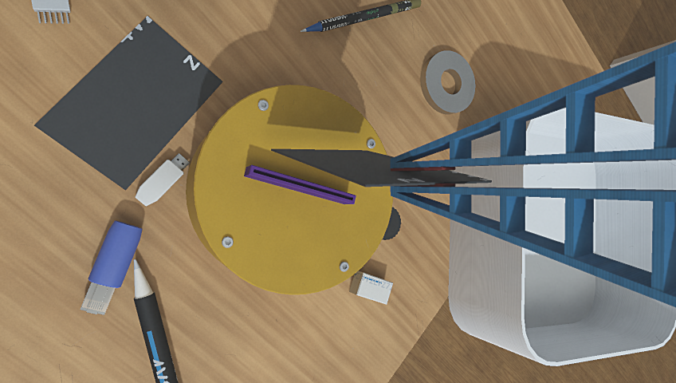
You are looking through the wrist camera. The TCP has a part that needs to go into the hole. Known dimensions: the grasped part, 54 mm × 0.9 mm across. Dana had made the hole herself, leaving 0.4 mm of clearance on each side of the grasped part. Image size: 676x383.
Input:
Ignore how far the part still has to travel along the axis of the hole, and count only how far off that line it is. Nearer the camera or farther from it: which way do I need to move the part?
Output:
Nearer the camera.
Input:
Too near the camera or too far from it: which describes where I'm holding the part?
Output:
Too far from it.
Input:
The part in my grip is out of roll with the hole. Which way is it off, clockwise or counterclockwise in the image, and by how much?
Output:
Counterclockwise, by 16°.
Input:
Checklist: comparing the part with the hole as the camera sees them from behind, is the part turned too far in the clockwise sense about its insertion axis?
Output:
No
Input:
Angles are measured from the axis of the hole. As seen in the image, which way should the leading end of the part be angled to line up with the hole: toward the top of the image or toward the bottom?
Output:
bottom
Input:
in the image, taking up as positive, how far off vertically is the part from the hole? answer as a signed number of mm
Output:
+15.5 mm
